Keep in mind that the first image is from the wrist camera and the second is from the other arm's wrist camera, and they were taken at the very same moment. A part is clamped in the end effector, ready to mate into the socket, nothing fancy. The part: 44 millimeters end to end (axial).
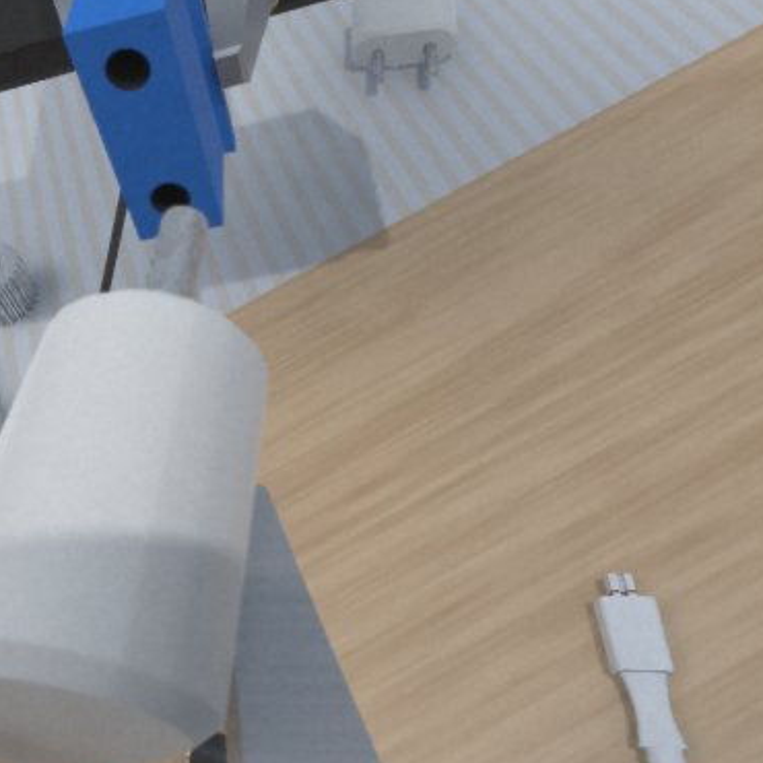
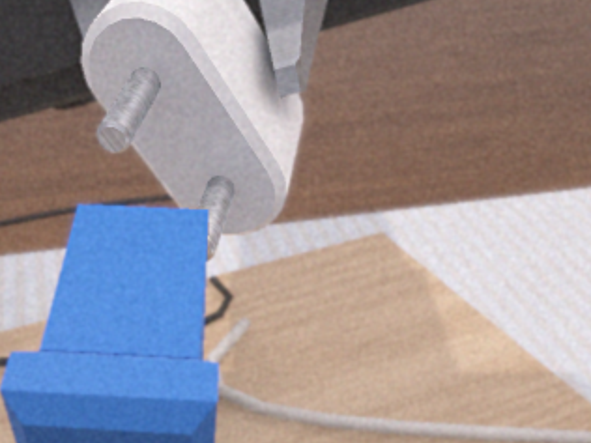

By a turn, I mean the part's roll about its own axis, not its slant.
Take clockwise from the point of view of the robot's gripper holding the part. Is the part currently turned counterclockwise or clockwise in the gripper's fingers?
Clockwise

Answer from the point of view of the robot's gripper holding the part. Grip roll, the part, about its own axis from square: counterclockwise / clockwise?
Clockwise

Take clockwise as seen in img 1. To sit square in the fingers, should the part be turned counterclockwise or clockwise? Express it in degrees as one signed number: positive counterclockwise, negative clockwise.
+19

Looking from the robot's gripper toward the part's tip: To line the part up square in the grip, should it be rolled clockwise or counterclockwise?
Counterclockwise
